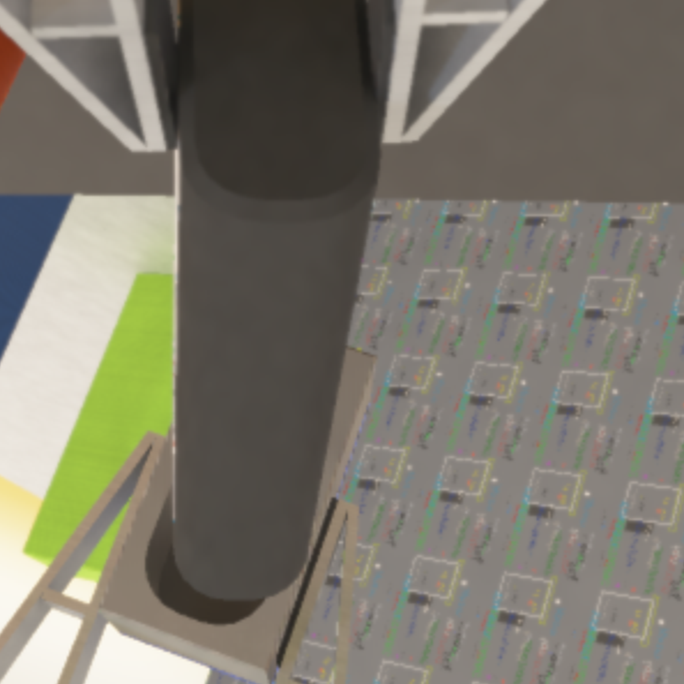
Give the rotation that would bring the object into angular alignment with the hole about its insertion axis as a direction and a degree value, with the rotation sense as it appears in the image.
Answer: clockwise 22 deg
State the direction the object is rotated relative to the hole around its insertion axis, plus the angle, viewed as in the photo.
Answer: counterclockwise, 22°
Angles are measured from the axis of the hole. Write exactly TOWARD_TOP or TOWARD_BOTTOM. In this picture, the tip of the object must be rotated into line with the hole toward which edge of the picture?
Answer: TOWARD_TOP
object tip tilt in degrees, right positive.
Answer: -4
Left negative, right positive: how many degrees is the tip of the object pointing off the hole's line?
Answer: -4°
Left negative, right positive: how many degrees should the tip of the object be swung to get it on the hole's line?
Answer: 4°
